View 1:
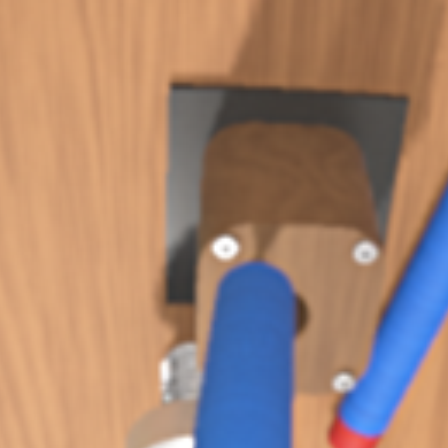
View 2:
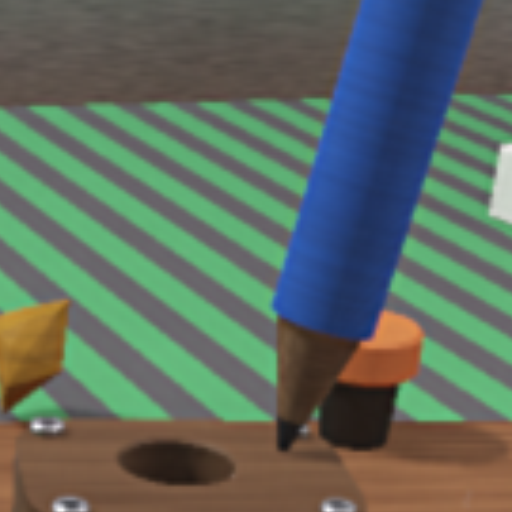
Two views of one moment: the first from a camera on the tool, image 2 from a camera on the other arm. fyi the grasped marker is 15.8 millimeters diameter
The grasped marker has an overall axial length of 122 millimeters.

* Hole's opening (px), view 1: (270, 317)
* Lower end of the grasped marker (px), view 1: (259, 257)
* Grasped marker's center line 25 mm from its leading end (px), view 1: (254, 309)
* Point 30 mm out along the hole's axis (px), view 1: (276, 410)
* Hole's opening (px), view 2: (177, 461)
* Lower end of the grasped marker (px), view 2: (282, 450)
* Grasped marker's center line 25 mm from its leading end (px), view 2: (333, 287)
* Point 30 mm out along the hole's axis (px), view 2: (195, 259)
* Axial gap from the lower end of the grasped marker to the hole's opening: 0.3 mm
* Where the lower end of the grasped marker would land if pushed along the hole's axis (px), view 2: (282, 452)
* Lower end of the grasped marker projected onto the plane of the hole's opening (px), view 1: (259, 257)
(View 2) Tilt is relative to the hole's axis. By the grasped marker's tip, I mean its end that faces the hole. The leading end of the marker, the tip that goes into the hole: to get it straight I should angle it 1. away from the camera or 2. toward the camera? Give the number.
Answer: 1
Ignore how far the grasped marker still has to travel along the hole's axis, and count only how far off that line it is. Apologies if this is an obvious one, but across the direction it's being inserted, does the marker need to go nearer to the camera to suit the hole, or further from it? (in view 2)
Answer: nearer
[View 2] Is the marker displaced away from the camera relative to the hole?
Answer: Yes
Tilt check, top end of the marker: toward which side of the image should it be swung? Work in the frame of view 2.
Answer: Left
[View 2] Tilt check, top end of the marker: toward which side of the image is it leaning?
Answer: Right
